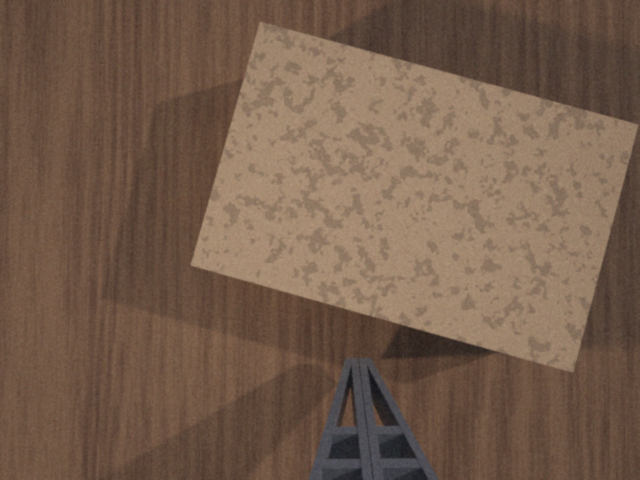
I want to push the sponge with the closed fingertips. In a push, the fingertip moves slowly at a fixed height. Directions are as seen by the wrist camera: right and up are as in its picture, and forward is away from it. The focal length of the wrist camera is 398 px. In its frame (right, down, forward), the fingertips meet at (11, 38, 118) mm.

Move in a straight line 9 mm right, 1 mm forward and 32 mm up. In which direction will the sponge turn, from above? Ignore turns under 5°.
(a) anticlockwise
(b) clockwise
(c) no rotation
c
